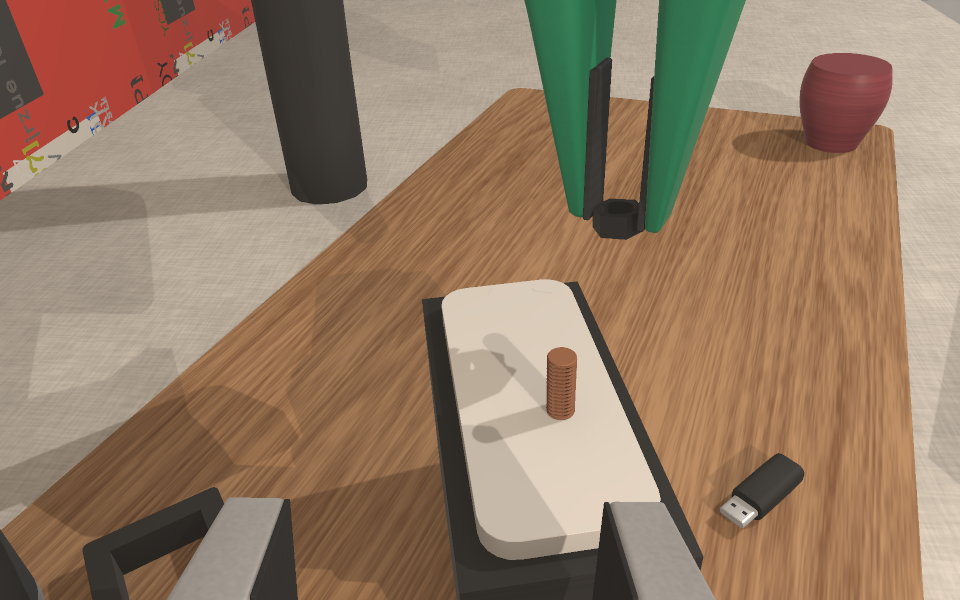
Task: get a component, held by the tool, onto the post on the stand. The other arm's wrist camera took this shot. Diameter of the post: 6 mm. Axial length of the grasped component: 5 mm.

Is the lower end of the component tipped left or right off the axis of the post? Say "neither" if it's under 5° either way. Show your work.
Lower end at [618, 230]
10 mm back along its center line: [618, 185]
If it were straight, that would be at [621, 187]
The difference has a component of 3.2 px left
At about 4.95 px/mm, that's 3.2 / 4.95 = 0.6 mm
Its rear end leans asin(0.6 / 10) = 3° that way, so its lower end points right
Answer: neither
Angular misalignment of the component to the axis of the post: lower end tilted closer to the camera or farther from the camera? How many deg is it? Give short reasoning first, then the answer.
If it were straight, the component would be seen about 60° from end-on
It's seen about 65° from end-on
Its rear end leans 65 - 60 = 5° farther from the camera, so its lower end points closer to the camera
Answer: 5° closer
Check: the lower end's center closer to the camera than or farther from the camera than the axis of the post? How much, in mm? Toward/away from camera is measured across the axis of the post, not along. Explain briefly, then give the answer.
Lower end at [618, 230], post at [562, 355]
Gap along the axis ≈ 13.3 mm
Pushed straight on, it lands at [614, 281]
Its miss has a component of 76.8 px farther from the camera
Scale that way ≈ 2.84 px/mm
Offset = 76.8 / 2.84 = 27.0 mm
Answer: 27.0 mm farther
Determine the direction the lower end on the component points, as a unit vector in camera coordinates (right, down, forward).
[0.09, 0.87, 0.49]
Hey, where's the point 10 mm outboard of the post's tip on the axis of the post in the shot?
[563, 314]
